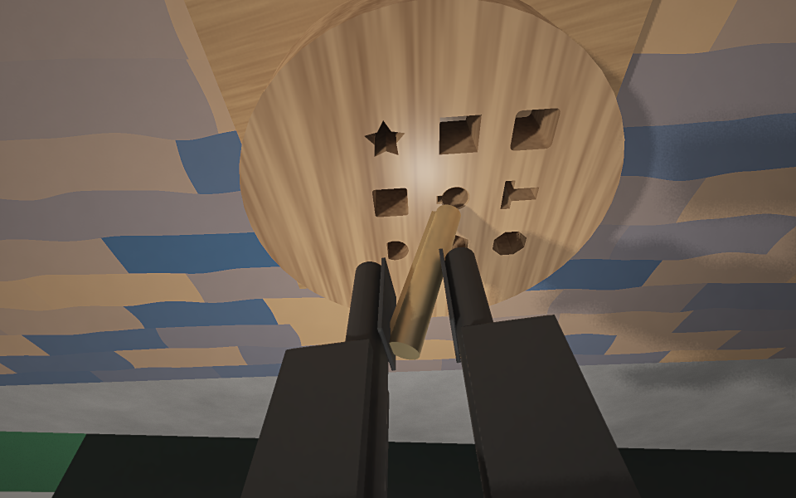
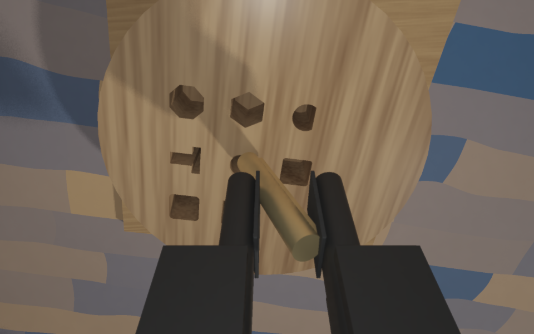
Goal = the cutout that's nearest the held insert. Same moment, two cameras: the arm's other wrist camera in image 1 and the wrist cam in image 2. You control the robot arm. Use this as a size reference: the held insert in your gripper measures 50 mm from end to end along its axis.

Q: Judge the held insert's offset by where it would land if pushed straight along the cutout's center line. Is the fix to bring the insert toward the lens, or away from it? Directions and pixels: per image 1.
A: Toward the lens, 3.1 mm.
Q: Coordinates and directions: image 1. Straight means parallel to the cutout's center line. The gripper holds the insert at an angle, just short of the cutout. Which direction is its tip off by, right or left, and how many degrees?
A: Right, 20 degrees
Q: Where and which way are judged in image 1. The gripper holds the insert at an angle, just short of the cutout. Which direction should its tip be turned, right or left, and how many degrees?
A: Left, 20 degrees
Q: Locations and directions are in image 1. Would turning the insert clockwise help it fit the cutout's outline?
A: Yes.
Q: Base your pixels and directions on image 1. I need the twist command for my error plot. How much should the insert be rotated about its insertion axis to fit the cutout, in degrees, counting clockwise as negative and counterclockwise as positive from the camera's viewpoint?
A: -8°
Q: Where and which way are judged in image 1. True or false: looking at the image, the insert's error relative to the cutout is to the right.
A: False
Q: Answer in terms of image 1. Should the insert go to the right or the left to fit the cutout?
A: It should go to the right.
